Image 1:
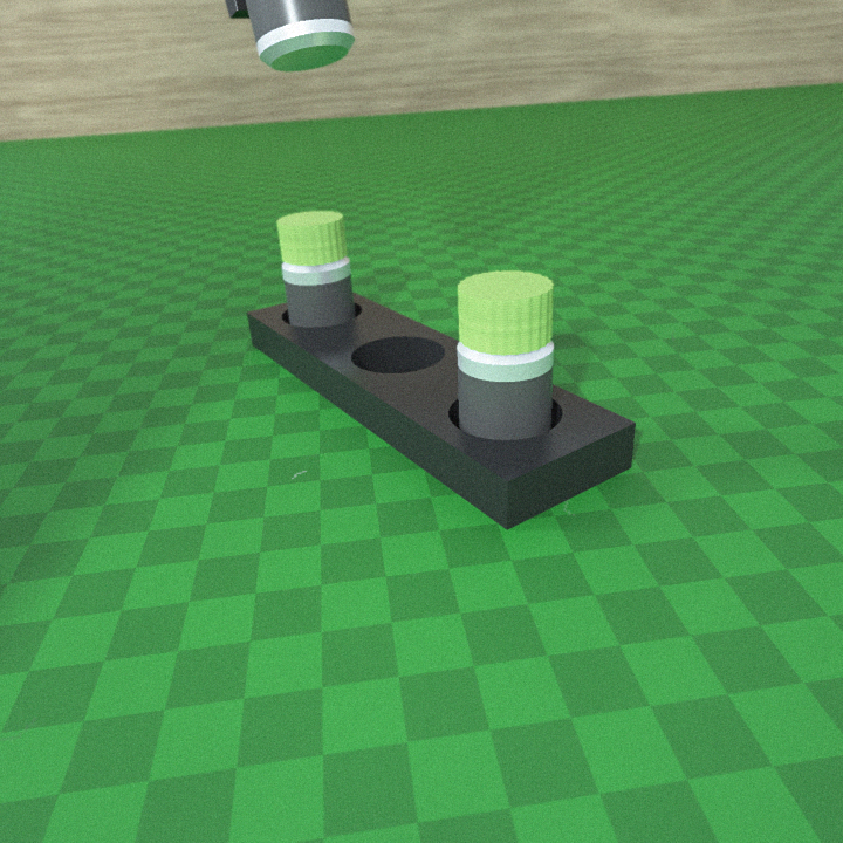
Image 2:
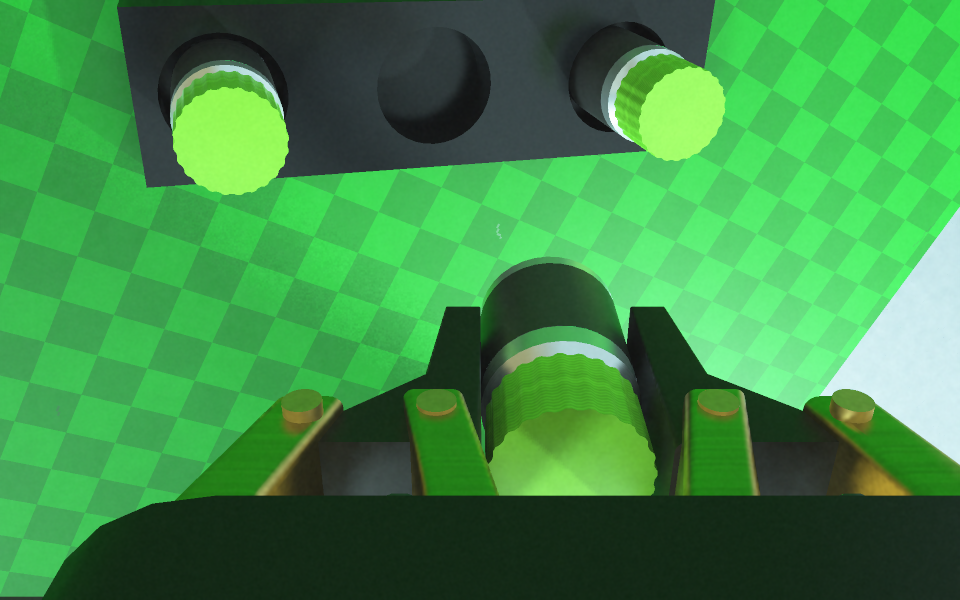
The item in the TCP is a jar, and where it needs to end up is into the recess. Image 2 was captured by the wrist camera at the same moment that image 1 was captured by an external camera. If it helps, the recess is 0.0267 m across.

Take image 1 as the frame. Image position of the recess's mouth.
(398, 353)
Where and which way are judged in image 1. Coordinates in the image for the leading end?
(309, 59)
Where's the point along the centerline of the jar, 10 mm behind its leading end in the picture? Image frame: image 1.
(298, 10)
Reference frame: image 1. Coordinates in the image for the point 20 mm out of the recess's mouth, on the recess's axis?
(393, 285)
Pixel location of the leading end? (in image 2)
(546, 311)
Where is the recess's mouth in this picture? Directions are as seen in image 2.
(435, 87)
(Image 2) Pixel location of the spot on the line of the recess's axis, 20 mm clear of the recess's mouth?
(459, 112)
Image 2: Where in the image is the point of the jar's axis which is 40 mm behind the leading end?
(570, 470)
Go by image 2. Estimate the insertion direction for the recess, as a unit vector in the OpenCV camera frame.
[-0.29, -0.47, 0.83]
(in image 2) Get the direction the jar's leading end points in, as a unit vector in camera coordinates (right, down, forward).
[0.00, -0.47, 0.88]
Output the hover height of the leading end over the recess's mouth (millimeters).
75.4 mm
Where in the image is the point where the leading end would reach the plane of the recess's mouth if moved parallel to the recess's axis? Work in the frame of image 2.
(431, 157)
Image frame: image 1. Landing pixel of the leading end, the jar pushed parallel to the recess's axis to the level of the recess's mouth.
(345, 369)
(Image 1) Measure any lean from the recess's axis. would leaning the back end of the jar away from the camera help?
no
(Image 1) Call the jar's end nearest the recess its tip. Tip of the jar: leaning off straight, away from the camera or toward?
Toward
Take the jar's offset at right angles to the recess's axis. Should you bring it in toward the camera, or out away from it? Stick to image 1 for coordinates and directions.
Out away from it
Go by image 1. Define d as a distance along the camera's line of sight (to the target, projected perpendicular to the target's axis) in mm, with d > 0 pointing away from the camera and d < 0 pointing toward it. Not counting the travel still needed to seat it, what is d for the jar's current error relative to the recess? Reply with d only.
-7.5
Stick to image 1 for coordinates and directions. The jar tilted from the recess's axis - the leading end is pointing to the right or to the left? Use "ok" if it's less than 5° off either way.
right
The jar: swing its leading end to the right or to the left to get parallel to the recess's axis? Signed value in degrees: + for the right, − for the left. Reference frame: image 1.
-7
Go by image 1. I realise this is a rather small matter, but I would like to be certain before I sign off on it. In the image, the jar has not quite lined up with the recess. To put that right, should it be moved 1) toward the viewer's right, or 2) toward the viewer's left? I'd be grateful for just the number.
1
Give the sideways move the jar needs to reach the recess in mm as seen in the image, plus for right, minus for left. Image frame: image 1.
+15.0 mm
